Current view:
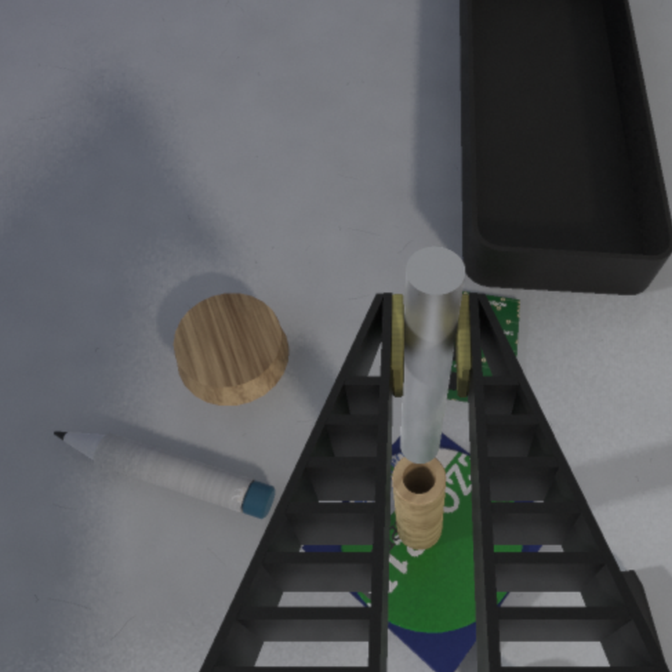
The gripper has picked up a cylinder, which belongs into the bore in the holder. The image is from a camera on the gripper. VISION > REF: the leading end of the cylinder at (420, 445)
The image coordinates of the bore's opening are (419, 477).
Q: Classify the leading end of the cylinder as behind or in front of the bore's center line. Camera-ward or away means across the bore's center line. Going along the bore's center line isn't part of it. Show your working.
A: Leading end at (420, 445), bore at (419, 477)
Gap along the axis ≈ 38.9 mm
Pushed straight in, it lands at (420, 491)
Its miss has a component of 14.3 px toward the viewer
Scale that way ≈ 3.08 px/mm
Offset = 14.3 / 3.08 = 4.6 mm
Answer: In front

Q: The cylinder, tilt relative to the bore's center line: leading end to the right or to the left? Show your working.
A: Leading end at (420, 445)
50 mm back along its center line: (428, 355)
If it were straight, that would be at (419, 355)
The difference has a component of 8.3 px to the right
At about 4.72 px/mm, that's 8.3 / 4.72 = 1.8 mm
Its back end leans asin(1.8 / 50) = 2° that way, so its leading end points to the left
Answer: Left

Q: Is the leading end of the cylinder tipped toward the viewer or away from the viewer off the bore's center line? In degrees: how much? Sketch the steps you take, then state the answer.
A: If it were straight, the cylinder would be seen about 22° from end-on
It's seen about 22° from end-on
Its back end leans 22 - 22 = 0°
Answer: 0 degrees

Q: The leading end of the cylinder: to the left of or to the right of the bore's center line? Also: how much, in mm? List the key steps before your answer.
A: Leading end at (420, 445), bore at (419, 477)
Gap along the axis ≈ 38.9 mm
Pushed straight in, it lands at (420, 491)
Its miss has a component of 0.9 px to the right
Scale that way ≈ 3.14 px/mm
Offset = 0.9 / 3.14 = 0.3 mm
Answer: Right, 0.3 mm

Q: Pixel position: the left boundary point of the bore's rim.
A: (402, 477)

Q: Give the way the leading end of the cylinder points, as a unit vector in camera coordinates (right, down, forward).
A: [-0.04, 0.56, 0.83]

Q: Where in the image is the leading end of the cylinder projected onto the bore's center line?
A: (418, 429)
